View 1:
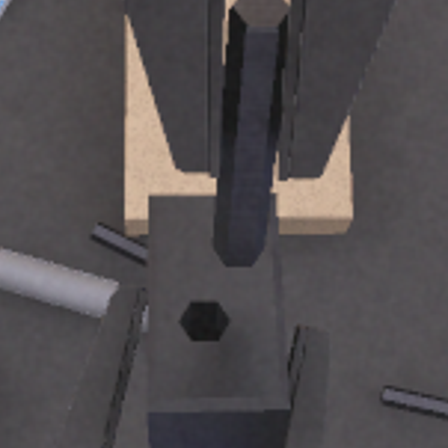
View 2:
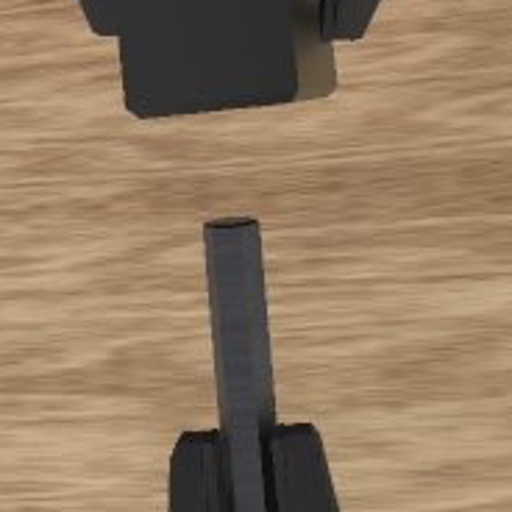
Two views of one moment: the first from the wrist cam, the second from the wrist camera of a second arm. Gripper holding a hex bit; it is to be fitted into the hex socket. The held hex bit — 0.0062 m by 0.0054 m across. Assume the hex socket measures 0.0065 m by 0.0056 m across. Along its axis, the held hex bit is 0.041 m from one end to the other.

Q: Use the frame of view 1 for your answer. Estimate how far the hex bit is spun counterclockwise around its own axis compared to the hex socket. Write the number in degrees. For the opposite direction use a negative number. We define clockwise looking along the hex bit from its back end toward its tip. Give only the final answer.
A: -1

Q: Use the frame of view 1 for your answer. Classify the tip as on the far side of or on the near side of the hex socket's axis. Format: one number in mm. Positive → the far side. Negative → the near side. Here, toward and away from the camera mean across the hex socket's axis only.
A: +3

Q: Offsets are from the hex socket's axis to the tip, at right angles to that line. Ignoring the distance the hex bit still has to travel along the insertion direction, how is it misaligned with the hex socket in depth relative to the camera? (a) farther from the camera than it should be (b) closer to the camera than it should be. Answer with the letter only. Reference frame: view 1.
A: a
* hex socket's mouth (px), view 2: [249, 107]

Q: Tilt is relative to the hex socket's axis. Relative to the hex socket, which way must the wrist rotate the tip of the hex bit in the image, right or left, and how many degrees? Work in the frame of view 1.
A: Right, 2 degrees

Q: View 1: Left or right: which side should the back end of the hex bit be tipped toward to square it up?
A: Left
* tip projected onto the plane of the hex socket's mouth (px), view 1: [236, 297]

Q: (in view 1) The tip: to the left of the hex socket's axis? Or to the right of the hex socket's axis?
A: right

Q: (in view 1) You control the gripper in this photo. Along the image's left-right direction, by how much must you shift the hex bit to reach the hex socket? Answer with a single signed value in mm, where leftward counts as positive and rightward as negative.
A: +4 mm
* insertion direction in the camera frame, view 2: [-0.11, -0.99, 0.12]

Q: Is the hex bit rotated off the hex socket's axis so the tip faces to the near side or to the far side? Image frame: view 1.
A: near side

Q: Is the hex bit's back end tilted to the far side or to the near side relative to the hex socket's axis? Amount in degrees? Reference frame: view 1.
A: far side, 2°
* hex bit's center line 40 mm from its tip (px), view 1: [260, 17]
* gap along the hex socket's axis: 12 mm
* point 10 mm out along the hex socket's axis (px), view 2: [260, 204]
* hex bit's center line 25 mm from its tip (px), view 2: [251, 462]
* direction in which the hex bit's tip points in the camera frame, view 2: [-0.09, -0.99, 0.08]
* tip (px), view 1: [238, 249]
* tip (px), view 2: [230, 220]
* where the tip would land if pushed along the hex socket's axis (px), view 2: [218, 110]
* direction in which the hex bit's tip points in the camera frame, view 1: [-0.05, 0.63, 0.78]
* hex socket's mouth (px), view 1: [204, 320]
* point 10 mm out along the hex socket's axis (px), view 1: [204, 281]
